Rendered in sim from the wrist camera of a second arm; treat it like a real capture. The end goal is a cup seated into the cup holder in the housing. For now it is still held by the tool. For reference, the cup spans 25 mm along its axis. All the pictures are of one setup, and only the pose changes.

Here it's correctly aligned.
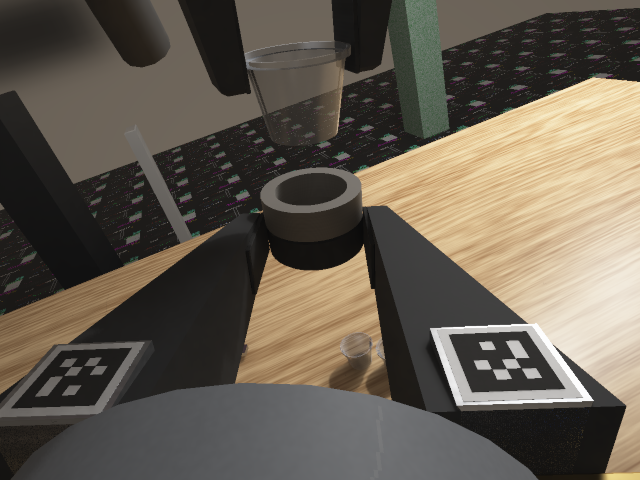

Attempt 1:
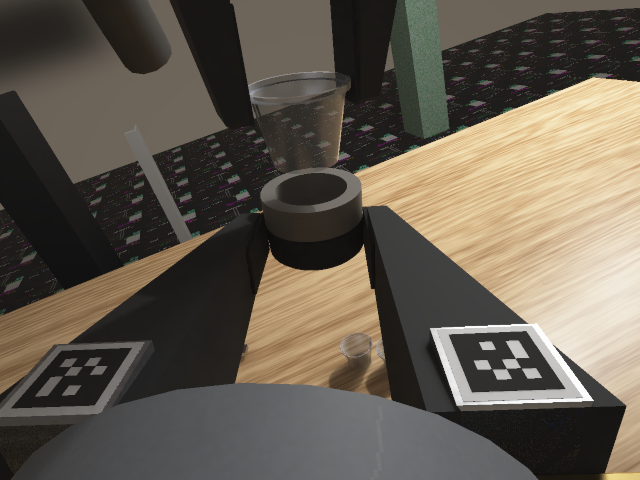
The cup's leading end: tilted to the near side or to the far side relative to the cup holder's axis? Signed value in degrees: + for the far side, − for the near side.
0.0
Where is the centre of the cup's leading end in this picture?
[306, 160]
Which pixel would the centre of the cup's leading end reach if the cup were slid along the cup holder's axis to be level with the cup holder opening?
[309, 188]
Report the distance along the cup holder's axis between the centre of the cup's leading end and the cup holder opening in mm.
10.6 mm

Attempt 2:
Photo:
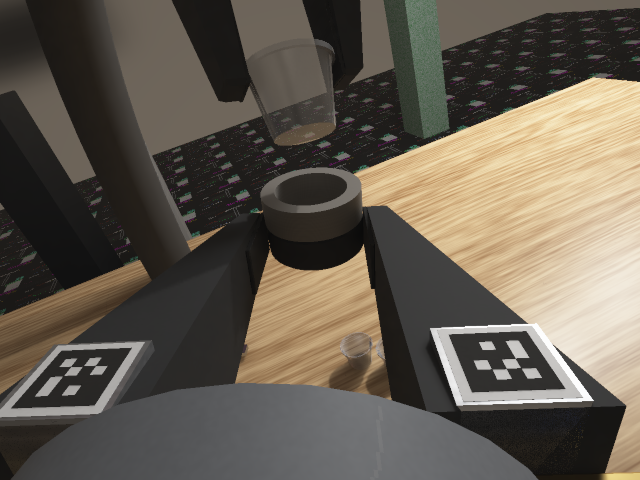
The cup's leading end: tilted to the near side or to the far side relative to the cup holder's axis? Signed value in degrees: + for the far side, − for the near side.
-33.8
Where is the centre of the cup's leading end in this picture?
[305, 134]
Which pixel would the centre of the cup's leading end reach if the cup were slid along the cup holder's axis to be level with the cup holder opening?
[310, 179]
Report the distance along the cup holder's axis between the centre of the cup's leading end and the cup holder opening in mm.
17.1 mm

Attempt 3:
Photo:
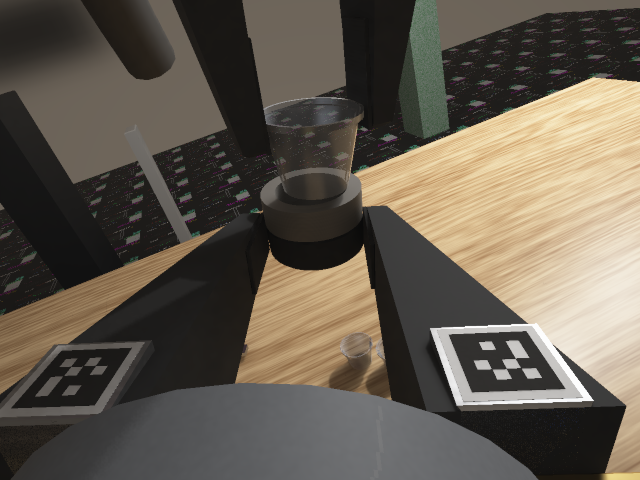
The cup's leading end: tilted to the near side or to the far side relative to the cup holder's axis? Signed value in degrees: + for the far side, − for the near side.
-0.6
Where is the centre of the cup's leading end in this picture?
[316, 185]
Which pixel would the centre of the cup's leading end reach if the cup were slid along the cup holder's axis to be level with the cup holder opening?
[316, 193]
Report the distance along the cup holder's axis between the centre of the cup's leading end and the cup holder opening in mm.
3.0 mm

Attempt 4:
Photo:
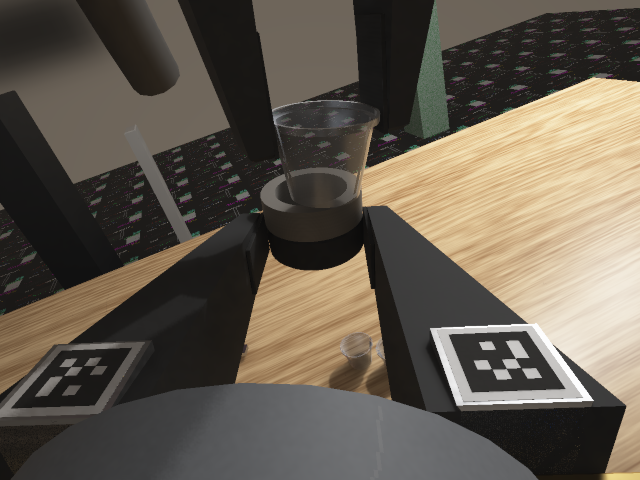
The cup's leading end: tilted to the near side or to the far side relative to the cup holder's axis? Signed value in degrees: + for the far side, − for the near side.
-2.1
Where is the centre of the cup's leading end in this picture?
[324, 192]
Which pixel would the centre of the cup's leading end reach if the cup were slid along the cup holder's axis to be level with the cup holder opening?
[326, 204]
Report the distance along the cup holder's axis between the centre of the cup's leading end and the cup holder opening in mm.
4.4 mm
